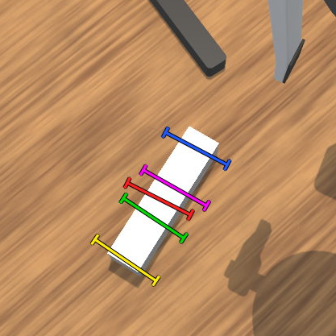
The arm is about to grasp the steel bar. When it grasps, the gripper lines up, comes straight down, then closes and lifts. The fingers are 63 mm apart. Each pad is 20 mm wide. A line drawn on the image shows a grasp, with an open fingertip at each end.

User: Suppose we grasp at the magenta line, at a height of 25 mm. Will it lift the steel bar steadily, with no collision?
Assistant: Yes.
